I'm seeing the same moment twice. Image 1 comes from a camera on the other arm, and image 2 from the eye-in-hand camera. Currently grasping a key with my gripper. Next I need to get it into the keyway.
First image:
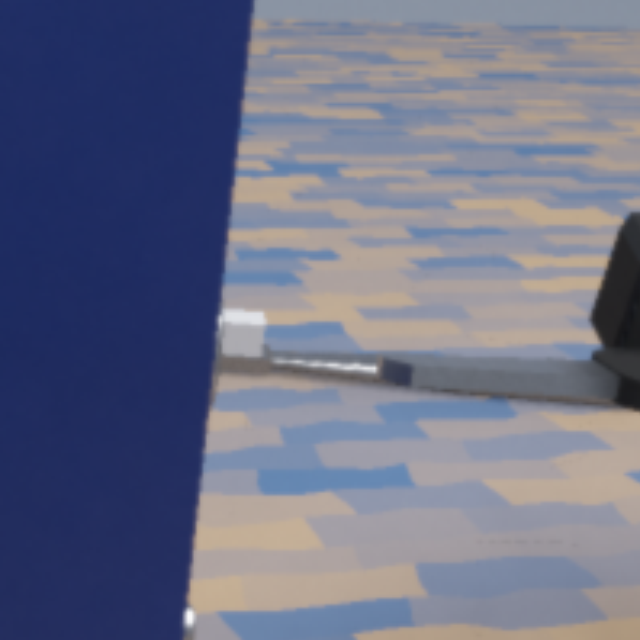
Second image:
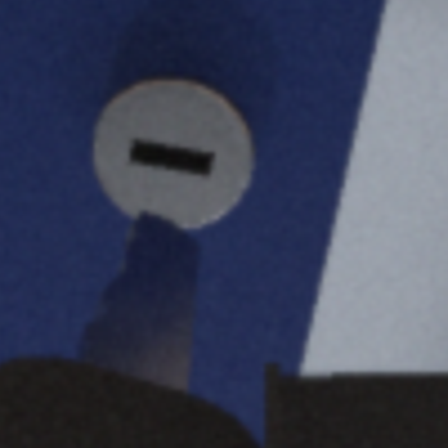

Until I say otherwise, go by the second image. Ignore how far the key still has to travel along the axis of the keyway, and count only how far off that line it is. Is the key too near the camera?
Yes

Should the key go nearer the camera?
No

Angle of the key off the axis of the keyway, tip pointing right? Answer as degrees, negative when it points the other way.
-3

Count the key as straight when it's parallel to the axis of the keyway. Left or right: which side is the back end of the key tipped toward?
Right

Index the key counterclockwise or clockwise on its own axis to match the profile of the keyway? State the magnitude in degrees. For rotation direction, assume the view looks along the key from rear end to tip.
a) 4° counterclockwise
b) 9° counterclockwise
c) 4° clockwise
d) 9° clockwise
b

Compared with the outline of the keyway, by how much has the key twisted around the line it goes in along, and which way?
Clockwise, 9°.
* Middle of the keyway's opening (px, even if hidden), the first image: (211, 341)
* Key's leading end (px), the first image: (379, 365)
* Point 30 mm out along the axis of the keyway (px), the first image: (457, 352)
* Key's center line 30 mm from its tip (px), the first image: (623, 380)
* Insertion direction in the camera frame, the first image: [-1.00, -0.04, -0.06]
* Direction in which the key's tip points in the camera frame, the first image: [-1.00, -0.06, -0.02]
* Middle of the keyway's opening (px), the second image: (171, 157)
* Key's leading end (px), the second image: (152, 226)
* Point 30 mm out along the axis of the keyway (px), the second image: (136, 295)
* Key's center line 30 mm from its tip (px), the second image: (123, 413)
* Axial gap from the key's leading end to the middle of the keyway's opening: 20.8 mm
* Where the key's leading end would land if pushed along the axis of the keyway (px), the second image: (174, 139)
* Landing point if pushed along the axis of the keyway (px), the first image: (210, 358)

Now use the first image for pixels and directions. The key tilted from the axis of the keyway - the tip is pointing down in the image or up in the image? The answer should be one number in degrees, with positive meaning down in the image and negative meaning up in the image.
-1

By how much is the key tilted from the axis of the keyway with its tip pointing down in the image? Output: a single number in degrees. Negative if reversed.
-1

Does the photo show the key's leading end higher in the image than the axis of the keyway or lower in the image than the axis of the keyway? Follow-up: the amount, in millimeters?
Lower, 2.0 mm

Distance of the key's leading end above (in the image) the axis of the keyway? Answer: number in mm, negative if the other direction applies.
-2.0

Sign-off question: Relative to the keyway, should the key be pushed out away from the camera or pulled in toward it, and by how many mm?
In toward the camera, 0.8 mm

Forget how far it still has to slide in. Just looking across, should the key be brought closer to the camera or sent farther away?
closer
